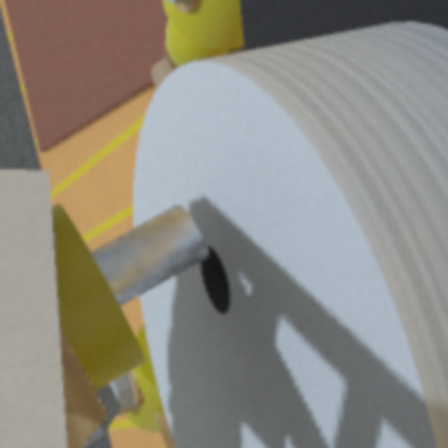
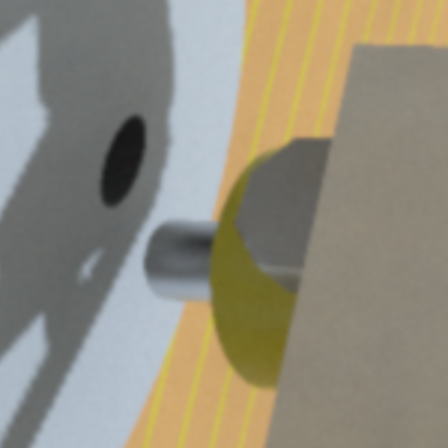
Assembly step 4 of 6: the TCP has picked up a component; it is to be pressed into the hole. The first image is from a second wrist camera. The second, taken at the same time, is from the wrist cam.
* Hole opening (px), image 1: (215,279)
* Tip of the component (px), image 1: (194,229)
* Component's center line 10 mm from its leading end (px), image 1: (109,276)
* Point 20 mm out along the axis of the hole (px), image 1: (38,322)
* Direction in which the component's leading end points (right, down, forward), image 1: [0.88, -0.46, 0.11]
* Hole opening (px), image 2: (124,161)
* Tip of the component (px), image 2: (167,259)
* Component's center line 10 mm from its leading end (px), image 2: (270,266)
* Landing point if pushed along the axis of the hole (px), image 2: (128,246)
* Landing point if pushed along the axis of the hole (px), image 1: (225,222)
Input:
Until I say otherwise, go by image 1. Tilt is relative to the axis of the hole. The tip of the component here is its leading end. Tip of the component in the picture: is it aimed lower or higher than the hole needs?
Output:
higher
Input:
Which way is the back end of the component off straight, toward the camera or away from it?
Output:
Away from the camera, by 13°.
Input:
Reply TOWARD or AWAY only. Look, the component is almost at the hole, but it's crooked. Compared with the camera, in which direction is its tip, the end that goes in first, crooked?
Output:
TOWARD
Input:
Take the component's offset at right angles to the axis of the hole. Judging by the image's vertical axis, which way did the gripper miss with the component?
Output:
Up
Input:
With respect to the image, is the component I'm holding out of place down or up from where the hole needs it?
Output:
up
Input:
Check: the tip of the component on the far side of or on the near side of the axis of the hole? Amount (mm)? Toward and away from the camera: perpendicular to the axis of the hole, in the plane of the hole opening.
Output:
7 mm to the near side
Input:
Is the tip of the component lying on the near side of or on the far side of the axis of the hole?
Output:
Near side
